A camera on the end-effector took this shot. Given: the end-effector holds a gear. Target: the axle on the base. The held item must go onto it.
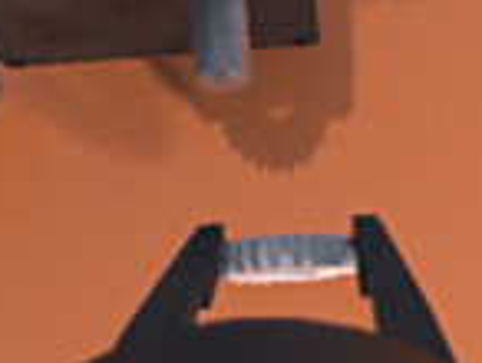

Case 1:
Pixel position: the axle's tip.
(223, 85)
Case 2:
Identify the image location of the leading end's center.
(287, 243)
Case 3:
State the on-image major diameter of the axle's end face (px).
43 px
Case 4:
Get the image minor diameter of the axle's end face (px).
14 px
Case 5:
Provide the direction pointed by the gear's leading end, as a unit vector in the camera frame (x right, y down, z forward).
[-0.07, -0.97, 0.24]
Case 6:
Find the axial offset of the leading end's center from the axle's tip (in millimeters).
36.3 mm
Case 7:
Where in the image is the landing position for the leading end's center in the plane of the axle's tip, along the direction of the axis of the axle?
(277, 97)
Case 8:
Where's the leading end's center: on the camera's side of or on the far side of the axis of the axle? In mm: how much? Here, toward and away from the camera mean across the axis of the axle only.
Hard to tell from this view: probably between 7.0 mm to the far side and 17.0 mm to the far side. I'd look again from closer, or from another side.
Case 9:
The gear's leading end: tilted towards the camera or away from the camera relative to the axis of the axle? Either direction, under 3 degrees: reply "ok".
ok
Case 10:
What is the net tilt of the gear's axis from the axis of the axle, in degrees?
1.8 degrees
